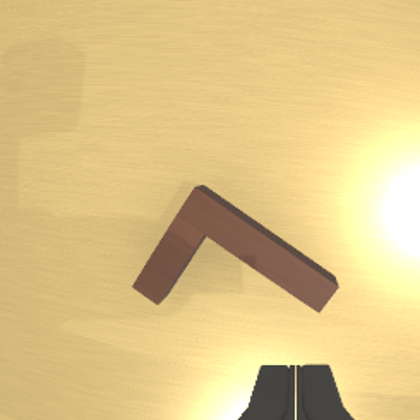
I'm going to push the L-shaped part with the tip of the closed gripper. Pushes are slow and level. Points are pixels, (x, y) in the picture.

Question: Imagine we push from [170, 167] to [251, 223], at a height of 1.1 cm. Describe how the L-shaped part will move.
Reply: It slides, and turns clockwise by about 40° (seen from above).
